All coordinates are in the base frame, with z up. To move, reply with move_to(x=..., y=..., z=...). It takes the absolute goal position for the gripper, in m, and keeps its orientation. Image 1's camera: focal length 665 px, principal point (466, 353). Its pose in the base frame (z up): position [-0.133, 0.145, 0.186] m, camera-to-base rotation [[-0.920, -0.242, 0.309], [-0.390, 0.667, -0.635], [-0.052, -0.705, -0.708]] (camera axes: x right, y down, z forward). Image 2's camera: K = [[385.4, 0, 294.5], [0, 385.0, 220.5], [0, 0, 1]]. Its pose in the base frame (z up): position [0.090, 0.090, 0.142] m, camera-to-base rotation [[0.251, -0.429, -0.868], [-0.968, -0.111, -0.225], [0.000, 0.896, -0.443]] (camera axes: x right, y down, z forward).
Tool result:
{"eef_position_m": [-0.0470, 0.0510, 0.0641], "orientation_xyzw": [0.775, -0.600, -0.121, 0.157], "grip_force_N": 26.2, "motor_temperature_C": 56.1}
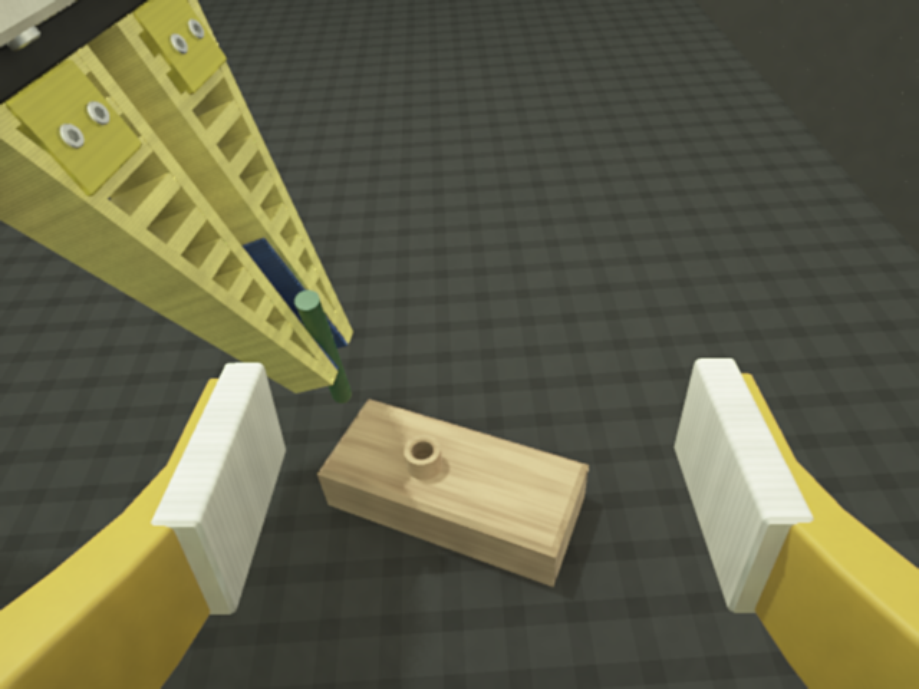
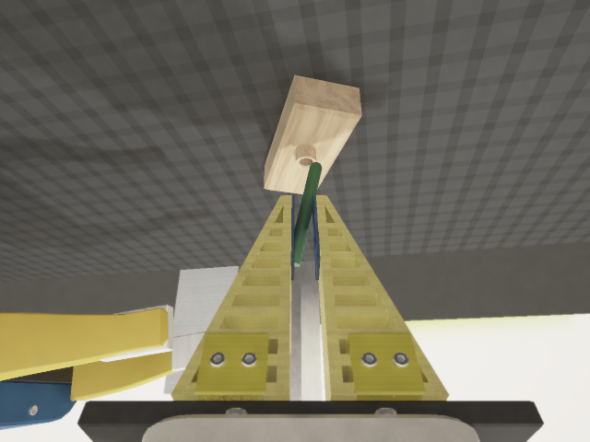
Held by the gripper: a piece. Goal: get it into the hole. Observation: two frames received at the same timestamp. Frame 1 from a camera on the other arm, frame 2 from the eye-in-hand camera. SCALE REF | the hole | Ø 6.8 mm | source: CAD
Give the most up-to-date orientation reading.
[0.775, -0.600, -0.121, 0.157]
